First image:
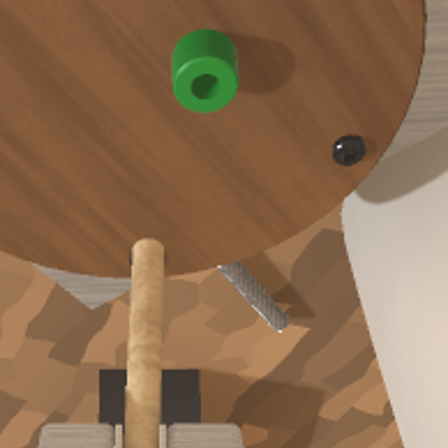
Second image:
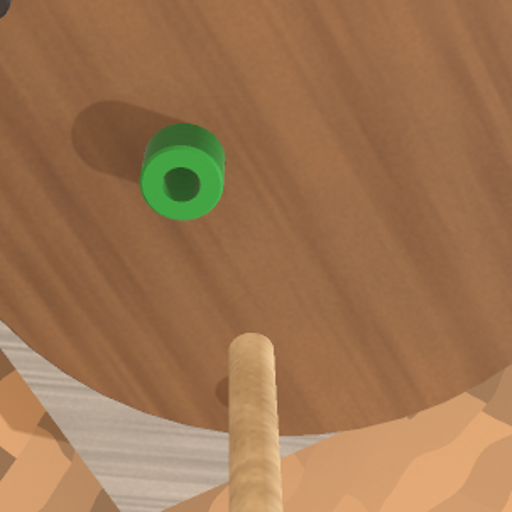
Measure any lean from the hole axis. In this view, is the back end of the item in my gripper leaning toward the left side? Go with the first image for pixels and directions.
Yes
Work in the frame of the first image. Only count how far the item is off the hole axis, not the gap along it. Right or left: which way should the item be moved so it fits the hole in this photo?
right
